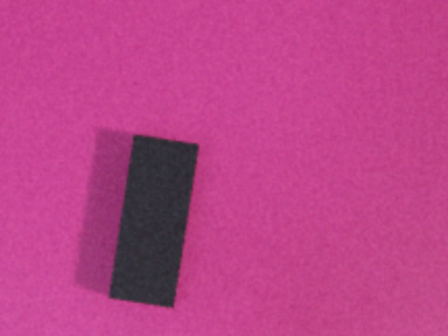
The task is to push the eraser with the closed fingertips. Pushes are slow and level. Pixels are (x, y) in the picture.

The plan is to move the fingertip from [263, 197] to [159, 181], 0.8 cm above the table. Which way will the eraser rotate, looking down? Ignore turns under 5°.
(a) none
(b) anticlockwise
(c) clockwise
b
